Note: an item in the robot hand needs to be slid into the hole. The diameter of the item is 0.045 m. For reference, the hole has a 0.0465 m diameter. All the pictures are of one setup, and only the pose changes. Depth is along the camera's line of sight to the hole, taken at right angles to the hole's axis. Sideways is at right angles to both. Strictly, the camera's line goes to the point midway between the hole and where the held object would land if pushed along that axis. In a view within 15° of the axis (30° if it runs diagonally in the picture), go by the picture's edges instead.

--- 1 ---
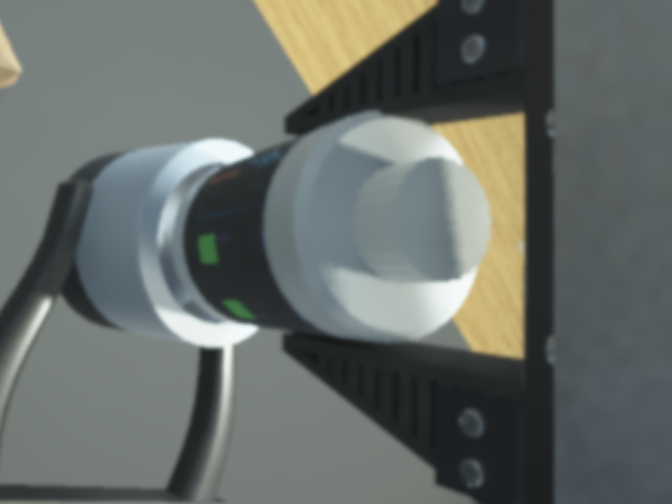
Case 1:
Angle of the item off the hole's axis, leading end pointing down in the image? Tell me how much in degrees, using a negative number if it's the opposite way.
4

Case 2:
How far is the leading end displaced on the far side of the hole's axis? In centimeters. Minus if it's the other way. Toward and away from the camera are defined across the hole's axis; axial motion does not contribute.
0.1

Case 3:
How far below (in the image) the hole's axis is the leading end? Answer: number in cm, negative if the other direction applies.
0.0

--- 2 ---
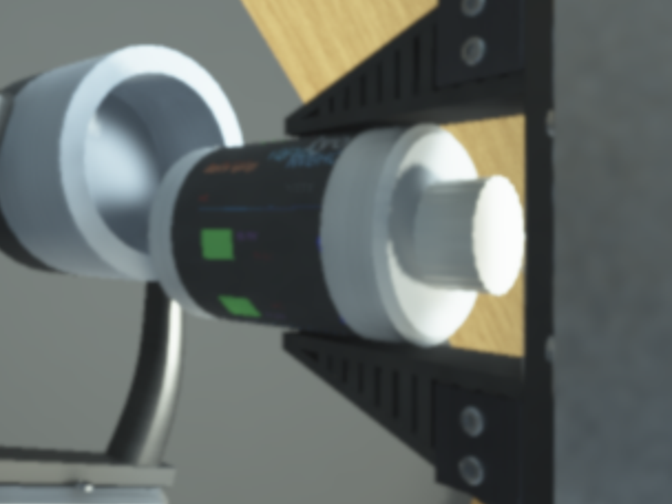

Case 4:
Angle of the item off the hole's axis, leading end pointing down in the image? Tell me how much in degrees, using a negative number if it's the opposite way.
0

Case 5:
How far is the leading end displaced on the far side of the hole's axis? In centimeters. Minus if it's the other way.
1.5

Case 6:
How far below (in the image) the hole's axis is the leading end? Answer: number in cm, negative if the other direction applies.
1.8

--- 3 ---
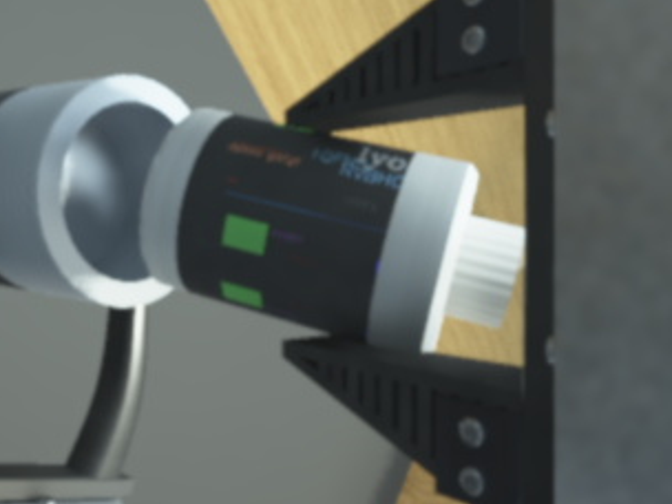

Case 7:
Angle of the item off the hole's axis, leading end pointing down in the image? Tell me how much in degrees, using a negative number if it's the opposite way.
-12

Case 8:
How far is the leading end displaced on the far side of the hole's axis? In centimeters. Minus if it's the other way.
0.4

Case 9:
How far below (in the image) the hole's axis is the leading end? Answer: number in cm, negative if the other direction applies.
0.1

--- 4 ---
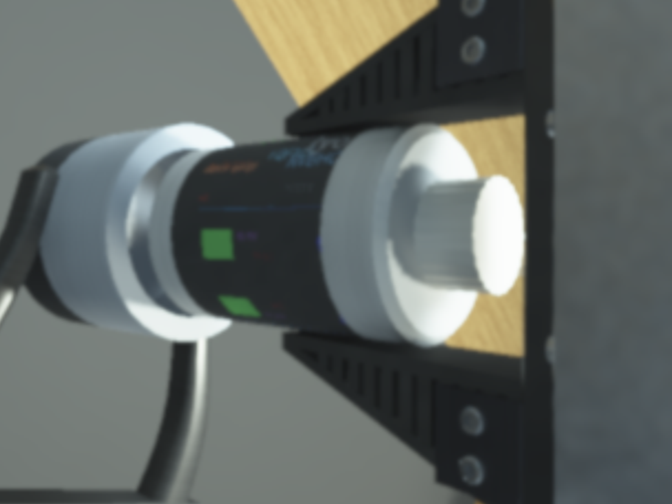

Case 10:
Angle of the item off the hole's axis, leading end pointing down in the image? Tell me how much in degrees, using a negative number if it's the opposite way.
0

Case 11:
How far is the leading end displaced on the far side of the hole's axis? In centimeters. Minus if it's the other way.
0.0

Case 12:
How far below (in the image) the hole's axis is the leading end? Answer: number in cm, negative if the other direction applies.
0.0

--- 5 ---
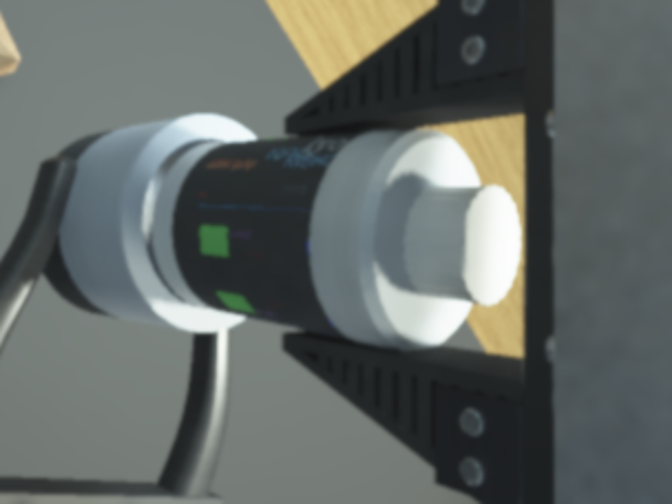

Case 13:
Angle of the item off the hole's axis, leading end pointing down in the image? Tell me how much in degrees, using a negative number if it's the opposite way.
-3

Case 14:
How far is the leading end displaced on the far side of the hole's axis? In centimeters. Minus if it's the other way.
0.0

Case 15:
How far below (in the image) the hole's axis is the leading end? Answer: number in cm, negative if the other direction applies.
0.1

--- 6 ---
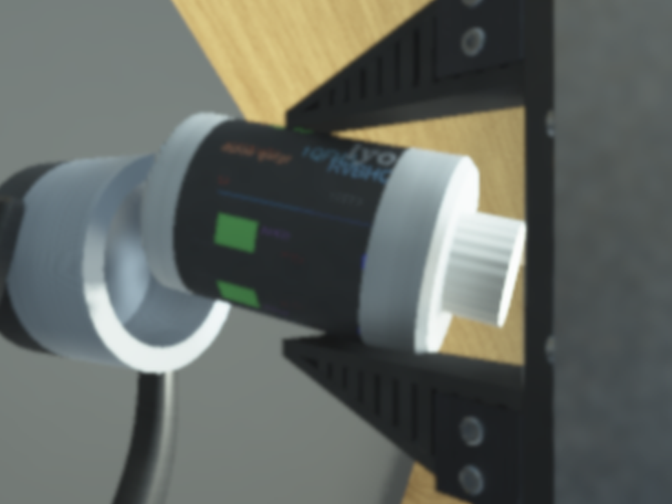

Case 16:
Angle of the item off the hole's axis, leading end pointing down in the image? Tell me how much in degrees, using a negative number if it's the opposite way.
-12

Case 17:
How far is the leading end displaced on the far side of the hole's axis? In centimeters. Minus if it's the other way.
-0.5

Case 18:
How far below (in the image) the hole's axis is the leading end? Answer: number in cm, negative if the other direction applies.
-1.6

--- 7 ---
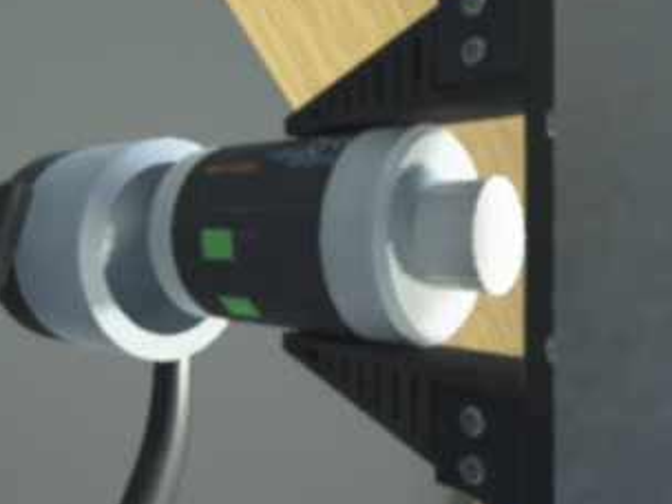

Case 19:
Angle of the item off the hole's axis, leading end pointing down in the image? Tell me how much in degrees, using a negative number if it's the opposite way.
0

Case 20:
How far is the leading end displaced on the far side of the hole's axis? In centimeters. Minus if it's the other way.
0.7

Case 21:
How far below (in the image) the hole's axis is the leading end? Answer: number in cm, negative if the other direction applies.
-0.4

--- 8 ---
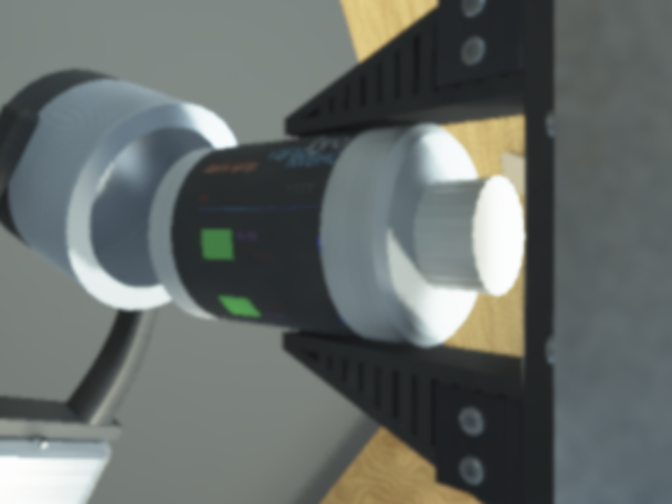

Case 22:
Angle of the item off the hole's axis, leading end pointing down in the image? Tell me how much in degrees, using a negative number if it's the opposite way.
18

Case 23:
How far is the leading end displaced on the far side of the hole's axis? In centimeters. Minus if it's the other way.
0.7
